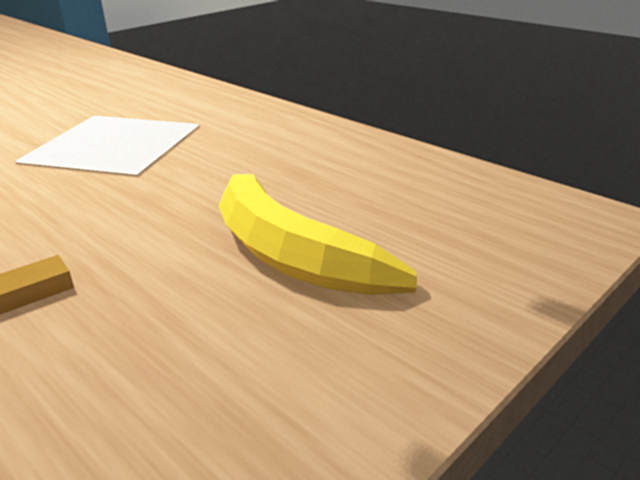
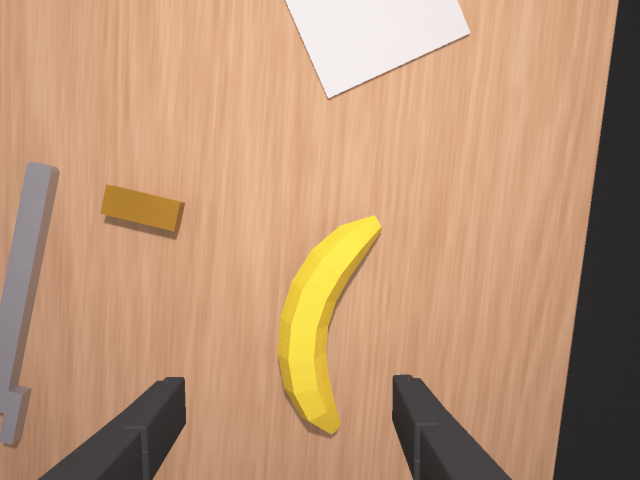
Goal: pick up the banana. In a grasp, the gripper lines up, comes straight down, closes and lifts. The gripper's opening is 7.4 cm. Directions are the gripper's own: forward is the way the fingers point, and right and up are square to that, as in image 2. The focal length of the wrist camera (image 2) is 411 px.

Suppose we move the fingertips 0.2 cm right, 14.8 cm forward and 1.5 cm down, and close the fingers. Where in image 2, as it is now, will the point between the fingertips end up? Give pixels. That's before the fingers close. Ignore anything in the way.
[305, 322]

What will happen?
It's held firmly, and lifts cleanly.

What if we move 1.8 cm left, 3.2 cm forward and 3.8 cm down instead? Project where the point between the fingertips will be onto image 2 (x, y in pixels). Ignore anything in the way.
[255, 449]
